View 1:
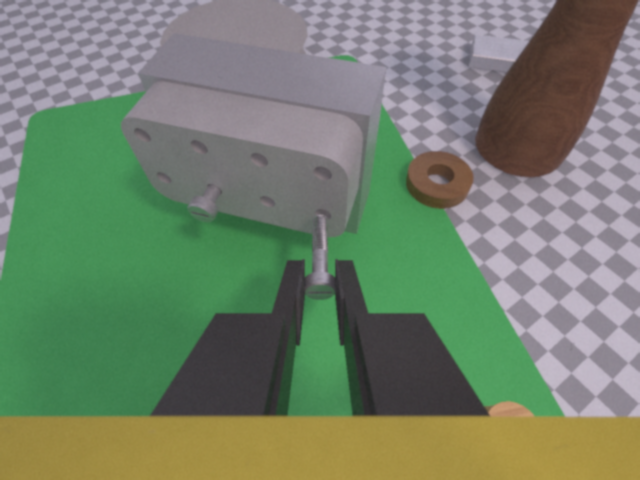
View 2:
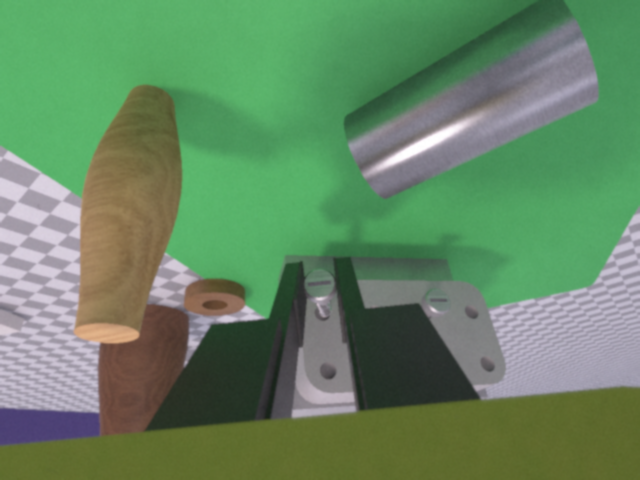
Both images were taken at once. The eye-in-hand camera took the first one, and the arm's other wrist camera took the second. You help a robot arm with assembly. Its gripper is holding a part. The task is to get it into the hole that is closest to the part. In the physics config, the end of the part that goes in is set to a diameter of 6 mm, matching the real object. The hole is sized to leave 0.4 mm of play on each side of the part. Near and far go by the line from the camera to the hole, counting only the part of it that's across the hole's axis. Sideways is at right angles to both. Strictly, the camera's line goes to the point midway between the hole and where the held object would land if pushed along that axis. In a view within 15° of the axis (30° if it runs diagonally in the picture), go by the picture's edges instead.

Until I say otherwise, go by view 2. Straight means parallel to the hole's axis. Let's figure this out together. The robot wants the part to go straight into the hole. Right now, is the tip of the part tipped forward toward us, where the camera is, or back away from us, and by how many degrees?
Back away from us, 14 degrees.
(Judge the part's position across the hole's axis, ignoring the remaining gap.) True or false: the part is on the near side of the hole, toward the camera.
False
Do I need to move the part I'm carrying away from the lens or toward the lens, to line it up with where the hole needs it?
I need to move it toward the lens.
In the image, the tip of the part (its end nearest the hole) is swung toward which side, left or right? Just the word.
right
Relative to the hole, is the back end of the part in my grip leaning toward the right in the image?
No
